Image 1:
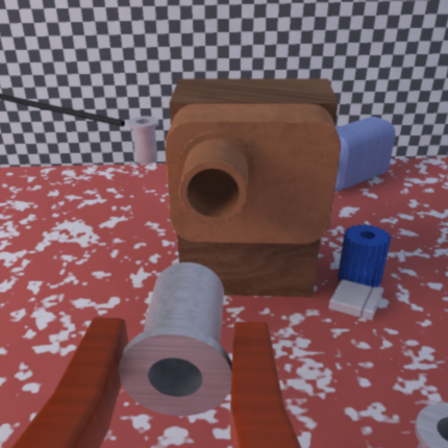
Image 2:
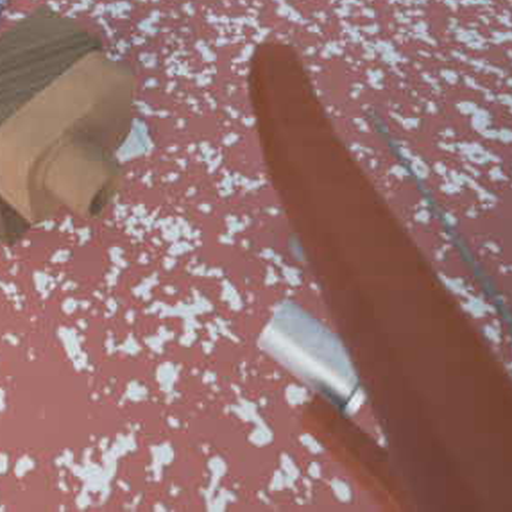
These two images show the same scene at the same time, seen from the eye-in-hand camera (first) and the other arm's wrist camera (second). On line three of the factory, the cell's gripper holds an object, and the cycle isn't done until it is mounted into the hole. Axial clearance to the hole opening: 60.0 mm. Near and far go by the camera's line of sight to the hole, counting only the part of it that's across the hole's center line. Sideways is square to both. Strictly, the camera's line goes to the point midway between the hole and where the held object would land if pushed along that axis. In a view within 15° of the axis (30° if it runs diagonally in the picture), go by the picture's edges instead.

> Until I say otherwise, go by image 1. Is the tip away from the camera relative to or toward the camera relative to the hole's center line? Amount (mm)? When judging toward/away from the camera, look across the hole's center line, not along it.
Toward, 5.9 mm
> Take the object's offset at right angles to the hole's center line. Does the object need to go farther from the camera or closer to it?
Farther from the camera, by 5.9 mm.
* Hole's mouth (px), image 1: (213, 193)
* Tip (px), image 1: (189, 291)
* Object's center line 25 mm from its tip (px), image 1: (175, 376)
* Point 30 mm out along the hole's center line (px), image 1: (206, 244)
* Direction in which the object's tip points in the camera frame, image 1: [0.07, -0.62, 0.78]
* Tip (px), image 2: (270, 320)
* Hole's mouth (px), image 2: (105, 194)
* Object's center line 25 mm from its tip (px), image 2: (360, 390)
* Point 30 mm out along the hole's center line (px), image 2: (180, 254)
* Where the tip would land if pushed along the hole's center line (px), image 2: (103, 187)
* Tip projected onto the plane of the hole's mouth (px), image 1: (207, 174)
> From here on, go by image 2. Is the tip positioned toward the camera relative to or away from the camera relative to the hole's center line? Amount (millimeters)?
Toward, 6.2 mm
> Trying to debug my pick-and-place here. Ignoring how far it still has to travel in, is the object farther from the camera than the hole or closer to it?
Closer
